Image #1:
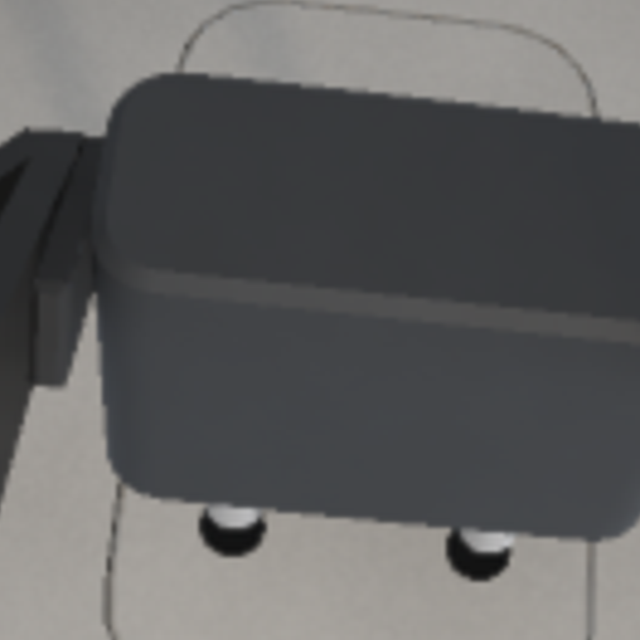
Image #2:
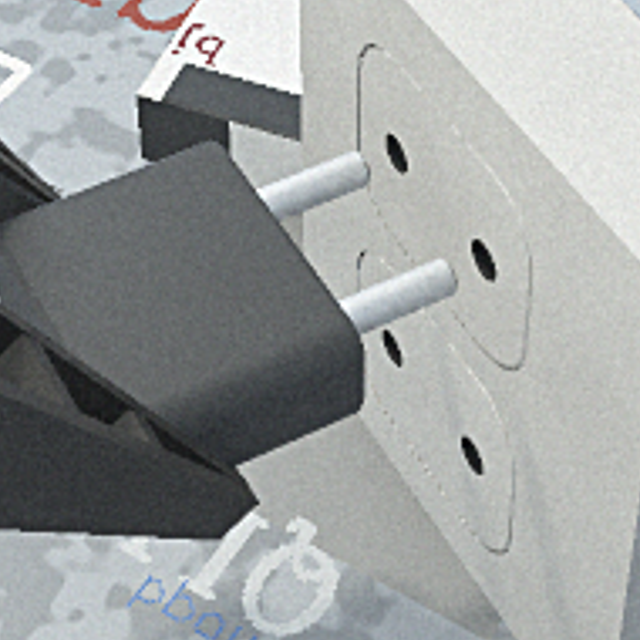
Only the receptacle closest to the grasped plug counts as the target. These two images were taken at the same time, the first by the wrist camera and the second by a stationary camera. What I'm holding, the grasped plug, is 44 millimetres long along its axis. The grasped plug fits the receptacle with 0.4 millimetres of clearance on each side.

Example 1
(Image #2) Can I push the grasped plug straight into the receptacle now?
Yes. It's lined up and straight, so slide it straight in.
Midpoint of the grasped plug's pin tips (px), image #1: x=361, y=516
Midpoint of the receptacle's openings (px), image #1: x=355, y=538
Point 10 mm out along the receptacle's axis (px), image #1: x=367, y=487
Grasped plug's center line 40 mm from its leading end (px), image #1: x=426, y=240
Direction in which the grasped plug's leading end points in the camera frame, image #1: [-0.10, 0.47, 0.88]
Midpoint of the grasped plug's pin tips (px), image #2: x=405, y=219
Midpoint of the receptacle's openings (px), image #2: x=438, y=205
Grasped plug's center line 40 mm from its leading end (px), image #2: x=88, y=351
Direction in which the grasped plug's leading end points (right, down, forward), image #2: [0.90, -0.32, 0.30]
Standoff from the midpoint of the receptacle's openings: 4 mm
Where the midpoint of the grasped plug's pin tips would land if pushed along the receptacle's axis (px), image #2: x=438, y=205
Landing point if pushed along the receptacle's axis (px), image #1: x=355, y=538
